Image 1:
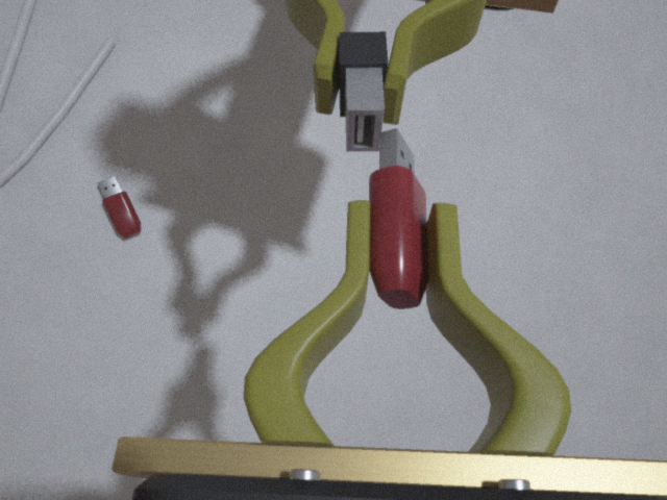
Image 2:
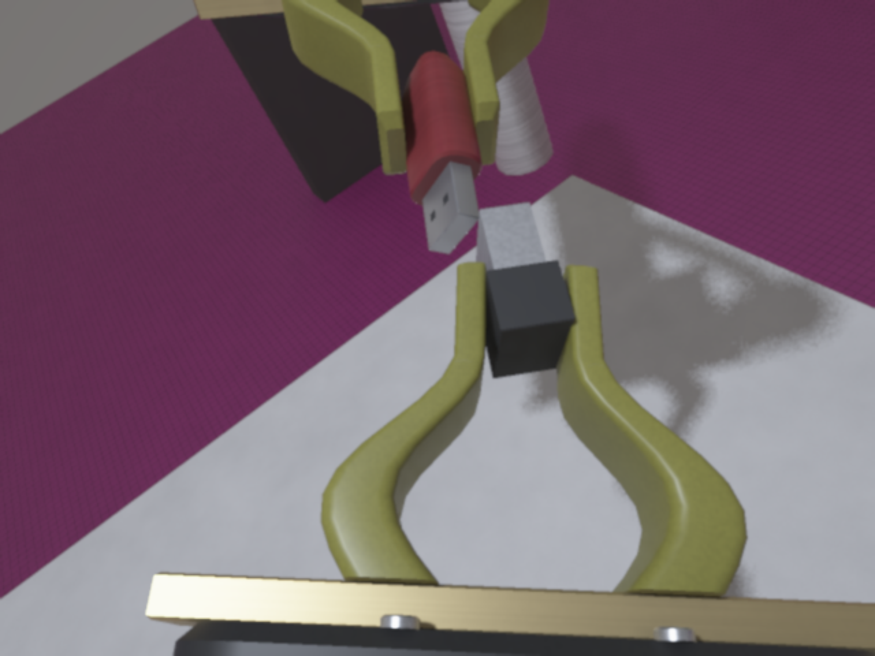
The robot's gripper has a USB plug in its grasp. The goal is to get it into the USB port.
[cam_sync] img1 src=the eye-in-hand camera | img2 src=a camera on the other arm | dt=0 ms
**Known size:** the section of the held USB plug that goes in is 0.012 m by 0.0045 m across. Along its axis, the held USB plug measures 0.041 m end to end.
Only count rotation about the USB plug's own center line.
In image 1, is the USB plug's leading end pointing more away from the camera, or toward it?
away

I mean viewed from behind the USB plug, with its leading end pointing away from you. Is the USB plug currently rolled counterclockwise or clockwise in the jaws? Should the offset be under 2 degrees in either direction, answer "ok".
counterclockwise

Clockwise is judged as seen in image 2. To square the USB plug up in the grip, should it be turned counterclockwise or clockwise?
counterclockwise

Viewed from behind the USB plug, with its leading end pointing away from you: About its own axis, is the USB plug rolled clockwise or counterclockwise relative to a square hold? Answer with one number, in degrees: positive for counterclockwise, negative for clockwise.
27.1
